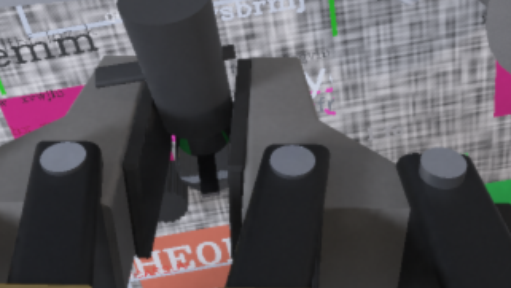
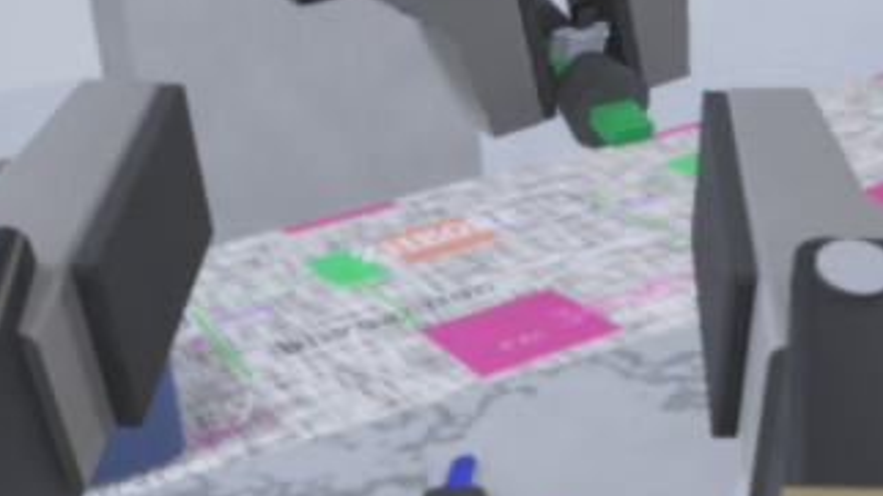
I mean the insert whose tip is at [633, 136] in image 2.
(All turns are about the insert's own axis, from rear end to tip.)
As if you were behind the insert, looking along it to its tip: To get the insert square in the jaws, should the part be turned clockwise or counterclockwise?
Clockwise
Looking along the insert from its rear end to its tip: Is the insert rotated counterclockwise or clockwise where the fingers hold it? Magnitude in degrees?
10° counterclockwise
